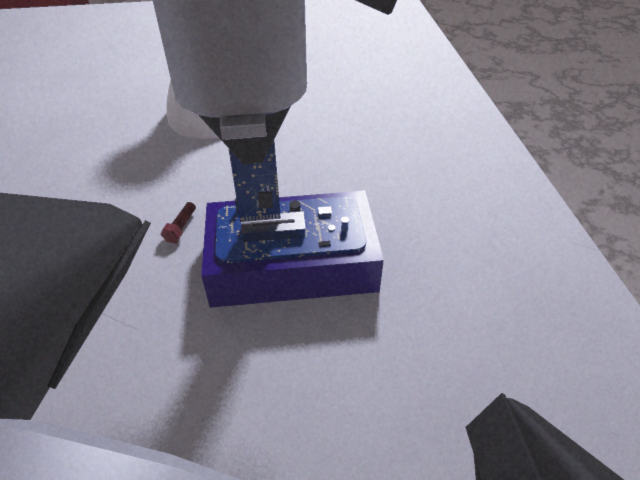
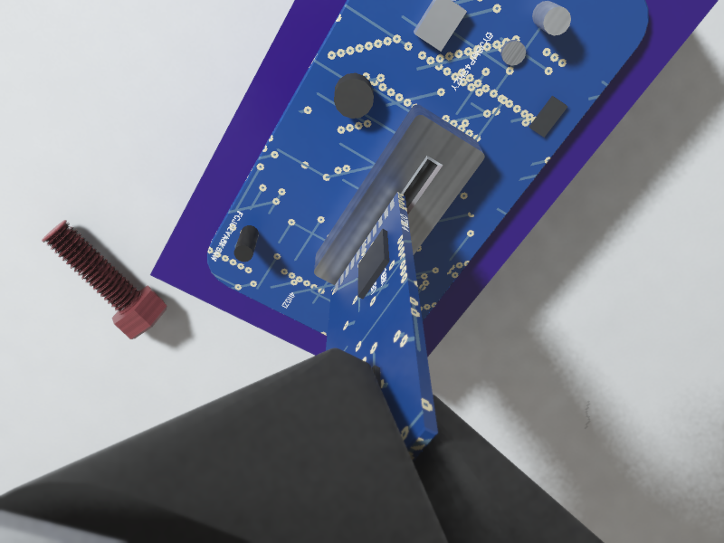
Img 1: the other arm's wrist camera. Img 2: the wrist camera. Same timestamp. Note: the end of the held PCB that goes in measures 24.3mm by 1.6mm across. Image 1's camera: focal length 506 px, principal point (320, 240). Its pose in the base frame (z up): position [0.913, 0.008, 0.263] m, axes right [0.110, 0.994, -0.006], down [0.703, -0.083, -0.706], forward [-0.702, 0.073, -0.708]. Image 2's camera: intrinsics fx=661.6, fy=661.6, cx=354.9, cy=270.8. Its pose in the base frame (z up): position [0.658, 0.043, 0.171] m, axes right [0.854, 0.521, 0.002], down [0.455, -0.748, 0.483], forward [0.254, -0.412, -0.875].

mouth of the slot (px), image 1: (272, 222)
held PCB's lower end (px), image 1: (260, 219)
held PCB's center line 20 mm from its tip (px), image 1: (257, 193)
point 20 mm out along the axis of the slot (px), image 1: (270, 196)
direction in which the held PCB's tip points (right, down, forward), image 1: [0.01, 0.72, 0.69]
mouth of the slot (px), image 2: (395, 217)
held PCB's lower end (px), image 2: (366, 244)
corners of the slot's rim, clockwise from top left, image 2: (427, 160), (438, 166), (365, 269), (355, 264)
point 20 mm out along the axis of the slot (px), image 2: (402, 268)
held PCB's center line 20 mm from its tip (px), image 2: (366, 297)
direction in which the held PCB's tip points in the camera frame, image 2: [0.01, -0.47, 0.88]
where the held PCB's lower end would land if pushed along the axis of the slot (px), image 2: (366, 241)
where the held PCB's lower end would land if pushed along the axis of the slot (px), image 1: (260, 221)

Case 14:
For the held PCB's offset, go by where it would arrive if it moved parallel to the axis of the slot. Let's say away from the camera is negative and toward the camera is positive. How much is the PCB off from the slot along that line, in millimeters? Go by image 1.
-2.2 mm

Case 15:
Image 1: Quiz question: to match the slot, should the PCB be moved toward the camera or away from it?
Toward it

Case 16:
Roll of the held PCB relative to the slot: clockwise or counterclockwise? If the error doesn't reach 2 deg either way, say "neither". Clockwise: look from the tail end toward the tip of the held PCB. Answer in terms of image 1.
neither

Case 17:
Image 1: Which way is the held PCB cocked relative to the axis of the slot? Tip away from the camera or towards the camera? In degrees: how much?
1 deg towards

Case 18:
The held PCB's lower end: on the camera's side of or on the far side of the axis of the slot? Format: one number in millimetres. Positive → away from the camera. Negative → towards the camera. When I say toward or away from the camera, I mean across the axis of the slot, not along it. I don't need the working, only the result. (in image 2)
+4.6
